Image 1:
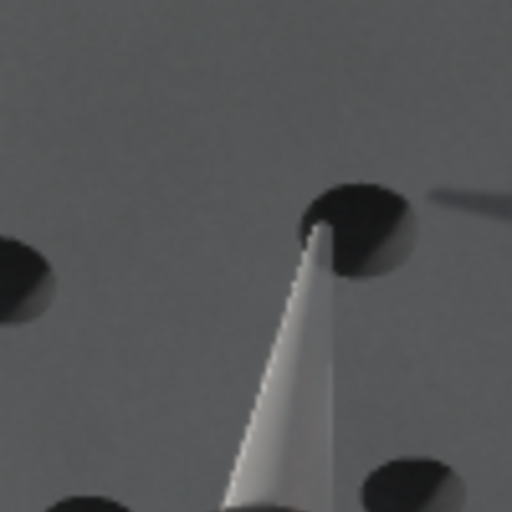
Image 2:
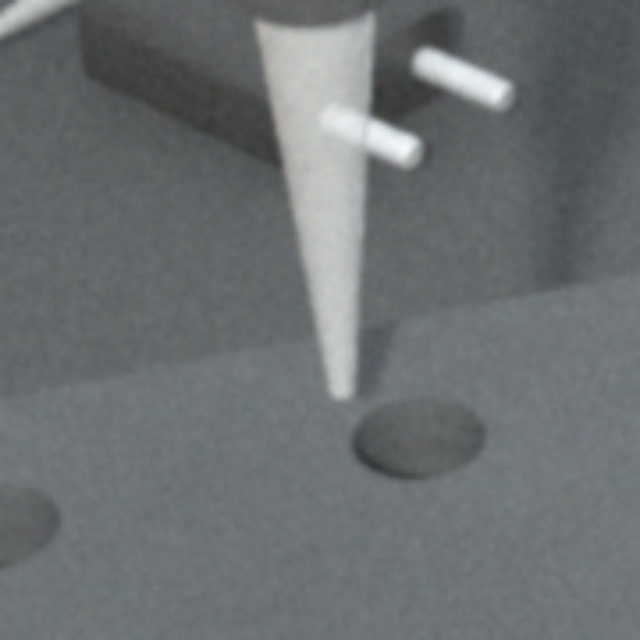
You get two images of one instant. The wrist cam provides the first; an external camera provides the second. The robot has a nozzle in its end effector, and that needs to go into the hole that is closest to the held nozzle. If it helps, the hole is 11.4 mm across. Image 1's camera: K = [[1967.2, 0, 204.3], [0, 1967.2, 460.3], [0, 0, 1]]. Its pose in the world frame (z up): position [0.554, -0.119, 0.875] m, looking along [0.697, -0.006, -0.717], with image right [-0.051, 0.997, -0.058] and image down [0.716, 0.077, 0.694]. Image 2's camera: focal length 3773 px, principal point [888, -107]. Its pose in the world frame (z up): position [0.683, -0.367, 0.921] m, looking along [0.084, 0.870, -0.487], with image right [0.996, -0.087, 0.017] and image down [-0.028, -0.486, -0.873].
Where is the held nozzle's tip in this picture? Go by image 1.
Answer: [323, 231]
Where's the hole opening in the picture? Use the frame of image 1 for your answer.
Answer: [359, 231]
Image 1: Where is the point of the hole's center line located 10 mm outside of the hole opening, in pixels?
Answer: [359, 298]
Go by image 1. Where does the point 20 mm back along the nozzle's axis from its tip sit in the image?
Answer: [300, 376]
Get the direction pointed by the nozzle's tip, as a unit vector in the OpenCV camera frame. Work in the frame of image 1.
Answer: [0.14, -0.69, 0.71]
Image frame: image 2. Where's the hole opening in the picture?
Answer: [418, 438]
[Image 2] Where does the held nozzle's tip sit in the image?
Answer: [342, 391]
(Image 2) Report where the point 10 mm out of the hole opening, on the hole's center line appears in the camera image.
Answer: [413, 342]
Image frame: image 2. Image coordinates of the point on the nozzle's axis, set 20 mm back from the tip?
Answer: [328, 202]
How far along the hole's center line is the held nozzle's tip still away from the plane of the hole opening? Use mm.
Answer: 8.1 mm
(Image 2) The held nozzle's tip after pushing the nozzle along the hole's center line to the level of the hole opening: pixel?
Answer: [347, 469]
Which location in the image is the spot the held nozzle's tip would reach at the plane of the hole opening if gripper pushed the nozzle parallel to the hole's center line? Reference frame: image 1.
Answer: [324, 178]
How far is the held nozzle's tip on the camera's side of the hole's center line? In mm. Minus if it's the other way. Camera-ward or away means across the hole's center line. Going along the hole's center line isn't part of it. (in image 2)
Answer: 3.5
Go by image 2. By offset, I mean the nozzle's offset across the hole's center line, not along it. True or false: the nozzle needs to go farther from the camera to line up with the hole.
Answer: True
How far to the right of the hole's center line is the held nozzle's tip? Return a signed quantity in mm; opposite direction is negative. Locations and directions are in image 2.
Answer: -6.2
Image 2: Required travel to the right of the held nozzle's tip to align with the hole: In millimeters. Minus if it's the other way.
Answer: 6.2
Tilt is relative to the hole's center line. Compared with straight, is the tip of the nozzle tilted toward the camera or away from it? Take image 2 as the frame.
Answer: The tip is tilted 5° away from the camera.
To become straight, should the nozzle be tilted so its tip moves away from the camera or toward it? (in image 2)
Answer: It should be tilted so its tip moves toward the camera.
